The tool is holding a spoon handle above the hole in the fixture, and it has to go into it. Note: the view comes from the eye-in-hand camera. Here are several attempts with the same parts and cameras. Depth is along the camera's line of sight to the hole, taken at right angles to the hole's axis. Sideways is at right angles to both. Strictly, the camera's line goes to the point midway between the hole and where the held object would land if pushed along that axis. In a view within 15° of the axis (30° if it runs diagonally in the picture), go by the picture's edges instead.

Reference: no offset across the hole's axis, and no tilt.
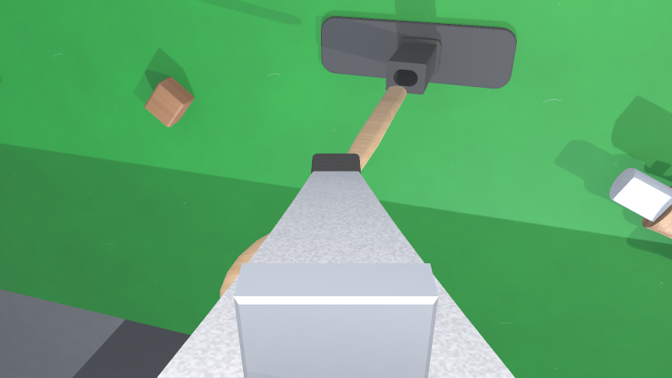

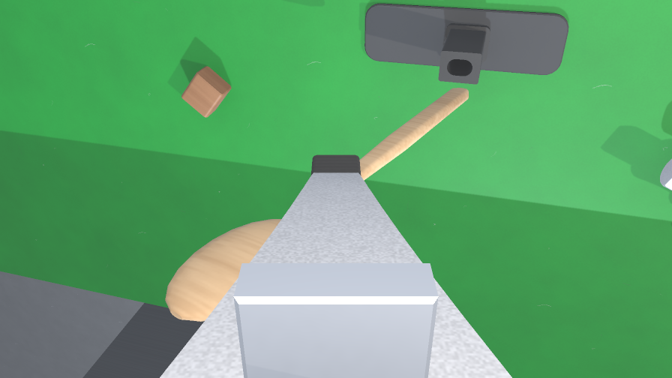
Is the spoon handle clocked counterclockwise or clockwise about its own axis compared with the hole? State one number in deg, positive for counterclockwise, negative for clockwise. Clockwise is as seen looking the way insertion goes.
4
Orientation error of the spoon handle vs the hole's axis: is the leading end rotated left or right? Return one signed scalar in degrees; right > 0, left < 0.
18
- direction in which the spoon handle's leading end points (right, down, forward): [0.57, -0.44, 0.69]

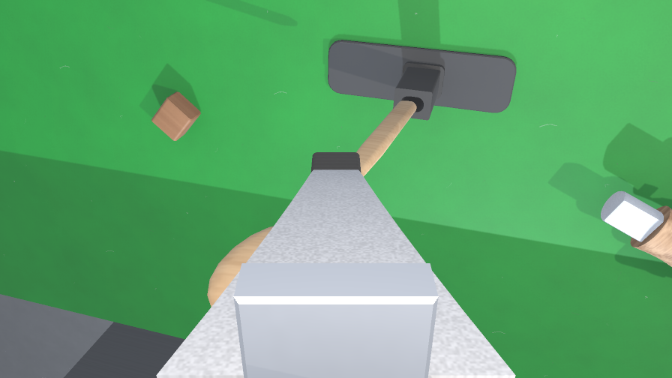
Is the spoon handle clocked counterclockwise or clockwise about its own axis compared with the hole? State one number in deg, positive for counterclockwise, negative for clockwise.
2
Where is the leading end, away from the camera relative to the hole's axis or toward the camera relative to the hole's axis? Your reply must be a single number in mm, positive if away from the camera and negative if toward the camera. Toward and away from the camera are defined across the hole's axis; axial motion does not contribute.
-9
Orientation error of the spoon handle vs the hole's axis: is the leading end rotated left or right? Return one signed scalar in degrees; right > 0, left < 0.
5
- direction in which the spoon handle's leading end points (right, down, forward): [0.35, -0.42, 0.84]

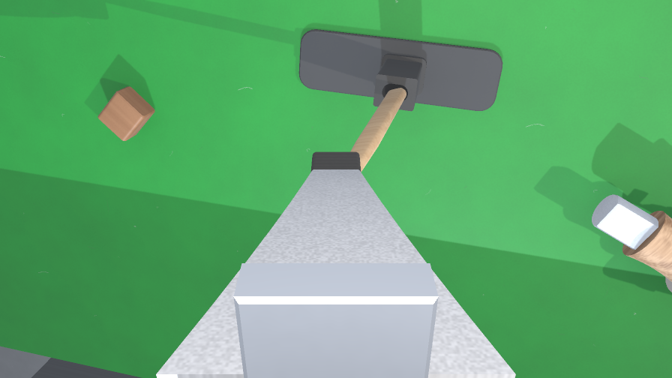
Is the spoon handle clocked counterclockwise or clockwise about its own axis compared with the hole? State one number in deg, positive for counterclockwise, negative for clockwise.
20
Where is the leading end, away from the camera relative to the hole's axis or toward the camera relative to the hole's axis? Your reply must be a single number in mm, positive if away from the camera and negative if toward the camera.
-1
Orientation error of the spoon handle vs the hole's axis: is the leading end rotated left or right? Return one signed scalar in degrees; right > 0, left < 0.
4
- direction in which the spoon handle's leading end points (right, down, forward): [0.29, -0.48, 0.83]
